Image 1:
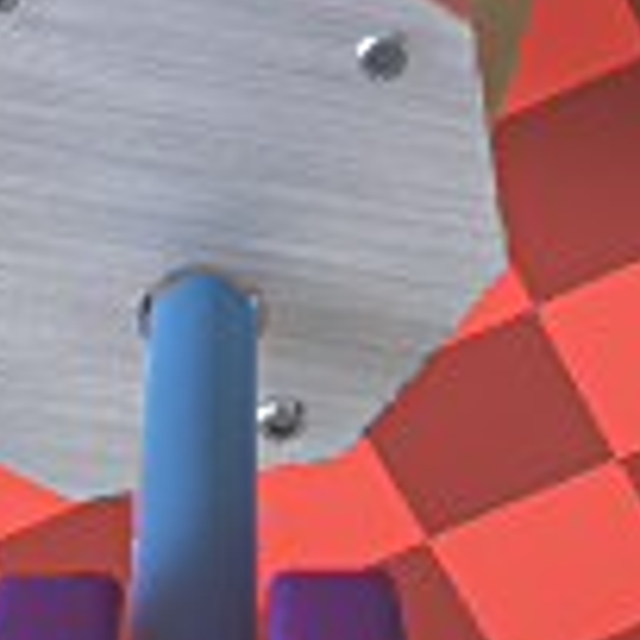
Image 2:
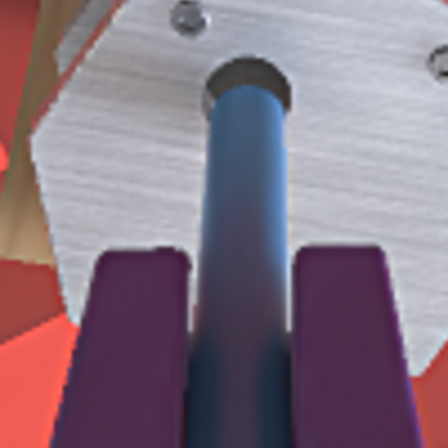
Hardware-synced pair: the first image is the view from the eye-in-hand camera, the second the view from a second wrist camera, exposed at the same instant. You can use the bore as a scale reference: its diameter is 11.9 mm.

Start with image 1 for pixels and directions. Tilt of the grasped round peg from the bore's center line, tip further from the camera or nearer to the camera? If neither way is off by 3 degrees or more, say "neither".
neither
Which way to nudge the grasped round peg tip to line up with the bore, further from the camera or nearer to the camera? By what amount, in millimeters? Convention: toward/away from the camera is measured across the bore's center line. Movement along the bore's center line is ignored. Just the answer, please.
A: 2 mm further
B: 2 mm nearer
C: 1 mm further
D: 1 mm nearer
A
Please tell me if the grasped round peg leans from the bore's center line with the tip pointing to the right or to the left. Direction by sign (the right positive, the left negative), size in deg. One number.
0
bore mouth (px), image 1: (203, 317)
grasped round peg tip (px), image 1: (202, 319)
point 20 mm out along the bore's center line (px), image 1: (198, 487)
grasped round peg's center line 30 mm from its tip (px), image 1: (195, 597)
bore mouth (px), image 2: (246, 99)
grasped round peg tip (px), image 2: (246, 121)
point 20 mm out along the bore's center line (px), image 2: (244, 194)
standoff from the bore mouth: 2 mm
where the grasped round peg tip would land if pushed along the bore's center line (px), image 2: (247, 111)
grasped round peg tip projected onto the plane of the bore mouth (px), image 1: (202, 301)
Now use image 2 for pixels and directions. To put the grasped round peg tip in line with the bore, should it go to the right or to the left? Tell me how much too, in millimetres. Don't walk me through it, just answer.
0 mm
